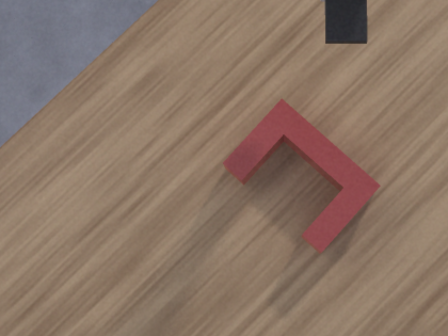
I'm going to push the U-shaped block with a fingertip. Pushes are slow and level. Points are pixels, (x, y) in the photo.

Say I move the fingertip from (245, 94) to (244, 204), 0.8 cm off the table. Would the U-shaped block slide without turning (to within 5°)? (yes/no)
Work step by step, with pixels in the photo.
In the photo, it goes mostly down.
The center of mass is at (307, 169).
The push's line passes left of the center of mass.
Pushing down, left of the center of mass, turns it counterclockwise.
Answer: no
